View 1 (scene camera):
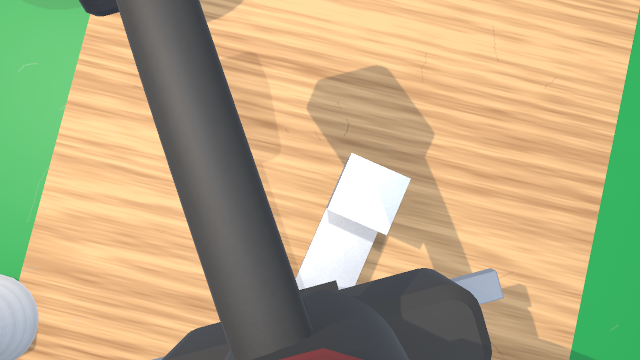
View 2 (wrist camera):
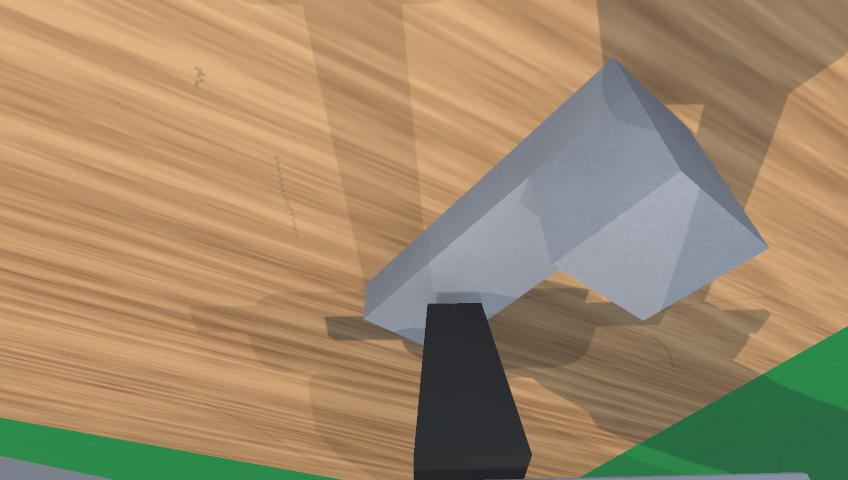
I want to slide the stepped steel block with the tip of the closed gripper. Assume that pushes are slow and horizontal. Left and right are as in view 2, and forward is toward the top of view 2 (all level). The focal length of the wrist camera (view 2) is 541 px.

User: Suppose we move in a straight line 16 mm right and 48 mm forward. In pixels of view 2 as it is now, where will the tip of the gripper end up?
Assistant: (549, 149)

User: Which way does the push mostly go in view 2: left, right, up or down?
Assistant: up

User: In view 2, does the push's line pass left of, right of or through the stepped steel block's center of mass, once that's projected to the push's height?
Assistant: Left of it

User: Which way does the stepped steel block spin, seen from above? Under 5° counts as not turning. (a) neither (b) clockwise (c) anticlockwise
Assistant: b

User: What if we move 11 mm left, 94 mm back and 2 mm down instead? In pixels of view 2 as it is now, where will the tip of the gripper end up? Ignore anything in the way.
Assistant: (413, 468)

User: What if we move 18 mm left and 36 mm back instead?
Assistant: (386, 389)
